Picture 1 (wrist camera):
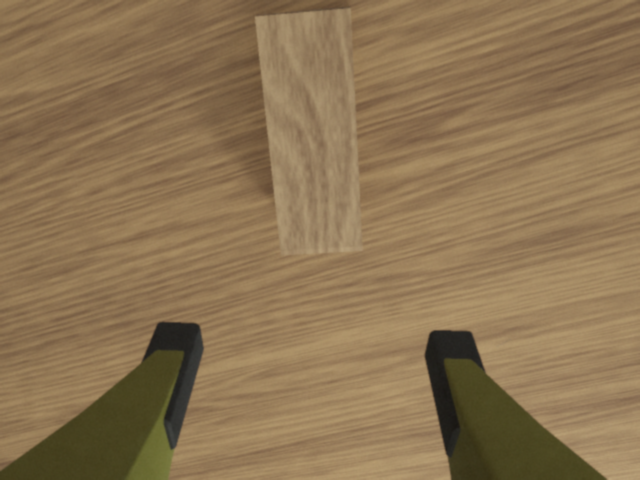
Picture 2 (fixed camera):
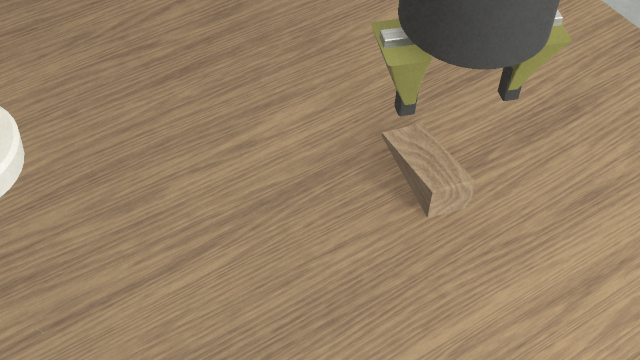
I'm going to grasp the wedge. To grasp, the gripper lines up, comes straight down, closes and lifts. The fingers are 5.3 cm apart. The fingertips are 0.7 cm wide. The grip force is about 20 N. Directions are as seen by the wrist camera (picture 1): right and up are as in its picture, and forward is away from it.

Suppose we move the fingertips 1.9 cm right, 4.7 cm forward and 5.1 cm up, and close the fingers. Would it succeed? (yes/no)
no

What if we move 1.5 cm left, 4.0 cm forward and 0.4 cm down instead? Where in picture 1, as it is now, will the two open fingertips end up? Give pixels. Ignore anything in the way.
[188, 324] and [352, 329]

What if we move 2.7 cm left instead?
[87, 336] and [311, 343]

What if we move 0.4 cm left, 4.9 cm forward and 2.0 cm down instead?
[225, 364] and [381, 369]

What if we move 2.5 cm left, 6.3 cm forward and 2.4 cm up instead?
[177, 236] and [320, 240]
